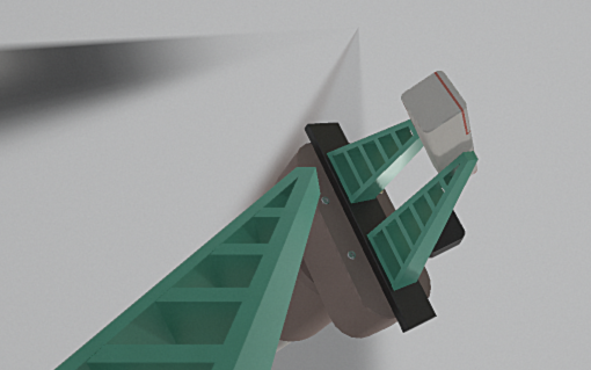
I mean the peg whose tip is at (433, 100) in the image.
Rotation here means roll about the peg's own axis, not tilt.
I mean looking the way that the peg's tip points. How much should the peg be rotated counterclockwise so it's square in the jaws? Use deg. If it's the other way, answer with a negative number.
+5
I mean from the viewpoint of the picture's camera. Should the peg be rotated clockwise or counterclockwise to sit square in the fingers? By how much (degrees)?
Clockwise, 5°
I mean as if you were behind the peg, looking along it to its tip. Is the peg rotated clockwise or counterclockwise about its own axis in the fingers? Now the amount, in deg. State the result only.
Clockwise, 5°
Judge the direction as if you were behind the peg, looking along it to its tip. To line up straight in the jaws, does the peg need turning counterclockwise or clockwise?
Counterclockwise
